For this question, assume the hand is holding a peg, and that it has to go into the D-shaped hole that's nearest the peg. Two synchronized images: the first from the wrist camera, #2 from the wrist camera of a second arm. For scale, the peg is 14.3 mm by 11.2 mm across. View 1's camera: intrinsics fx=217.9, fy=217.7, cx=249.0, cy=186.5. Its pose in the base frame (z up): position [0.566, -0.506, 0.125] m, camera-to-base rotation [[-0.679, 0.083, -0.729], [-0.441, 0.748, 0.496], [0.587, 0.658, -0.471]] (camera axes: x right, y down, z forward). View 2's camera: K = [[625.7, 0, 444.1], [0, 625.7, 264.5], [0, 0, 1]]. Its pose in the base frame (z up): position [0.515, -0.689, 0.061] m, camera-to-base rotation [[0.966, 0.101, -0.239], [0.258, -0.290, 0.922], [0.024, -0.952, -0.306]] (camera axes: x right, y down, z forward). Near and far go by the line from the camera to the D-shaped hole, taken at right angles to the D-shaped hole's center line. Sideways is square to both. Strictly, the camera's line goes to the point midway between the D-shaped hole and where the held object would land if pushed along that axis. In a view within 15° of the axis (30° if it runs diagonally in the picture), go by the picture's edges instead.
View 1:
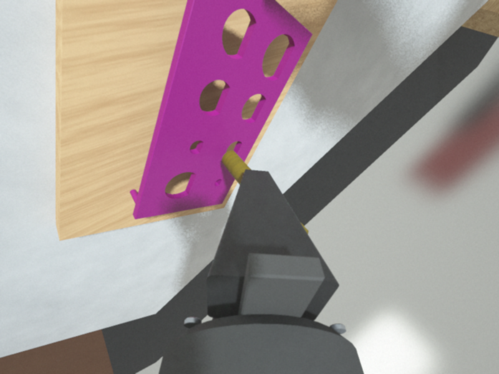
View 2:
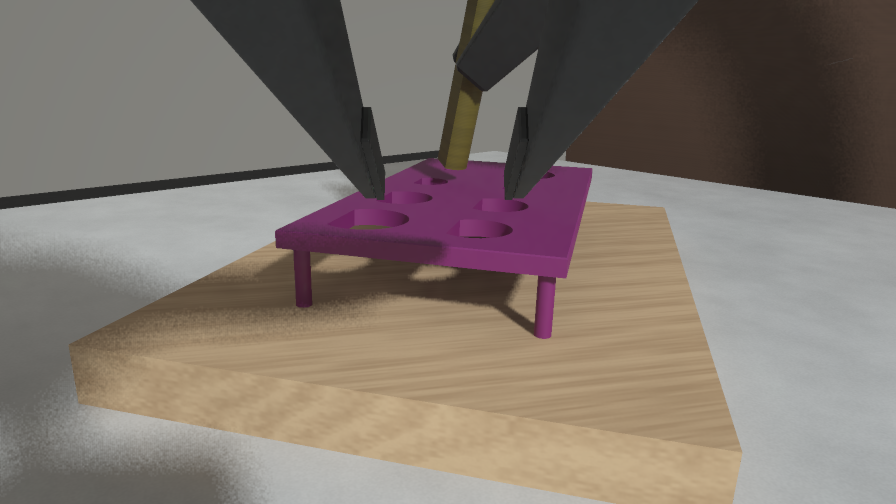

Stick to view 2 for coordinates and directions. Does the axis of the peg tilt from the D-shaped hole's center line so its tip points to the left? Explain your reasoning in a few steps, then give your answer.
Tip at (450, 164)
50 mm back along its center line: (474, 42)
If it were straight, that would be at (453, 39)
The difference has a component of 20.3 px to the right
At about 2.53 px/mm, that's 20.3 / 2.53 = 8.0 mm
Its tail end leans asin(8.0 / 50) = 9° that way, so its tip points to the left
So: Yes
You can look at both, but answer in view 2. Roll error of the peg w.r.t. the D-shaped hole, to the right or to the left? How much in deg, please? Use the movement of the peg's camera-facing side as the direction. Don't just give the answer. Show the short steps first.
Across its tip, its midline runs from (437, 163) to (462, 165)
Matched to the D-shaped hole, that would run from (437, 160) to (462, 167)
So it's rolled about 32° to the right
So: 32° right
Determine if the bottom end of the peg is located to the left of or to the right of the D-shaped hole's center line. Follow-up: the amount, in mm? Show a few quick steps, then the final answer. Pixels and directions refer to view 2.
Tip at (450, 164), D-shaped hole at (429, 181)
Gap along the axis ≈ 7.3 mm
Pushed straight in, it lands at (449, 181)
Its miss has a component of 20.7 px to the right
Scale that way ≈ 2.34 px/mm
Offset = 20.7 / 2.34 = 8.8 mm
So: 8.8 mm right
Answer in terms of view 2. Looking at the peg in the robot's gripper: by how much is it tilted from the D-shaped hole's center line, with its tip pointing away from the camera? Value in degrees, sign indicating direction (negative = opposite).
9
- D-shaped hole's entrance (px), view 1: (234, 149)
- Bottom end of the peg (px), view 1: (230, 158)
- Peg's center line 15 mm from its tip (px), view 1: (238, 168)
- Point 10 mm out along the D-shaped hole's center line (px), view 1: (241, 156)
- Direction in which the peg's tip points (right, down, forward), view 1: [-0.49, -0.58, 0.65]
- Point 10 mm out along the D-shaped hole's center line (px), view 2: (429, 157)
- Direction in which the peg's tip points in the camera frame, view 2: [-0.18, 0.88, 0.44]
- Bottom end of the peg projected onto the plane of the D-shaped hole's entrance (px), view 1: (225, 153)
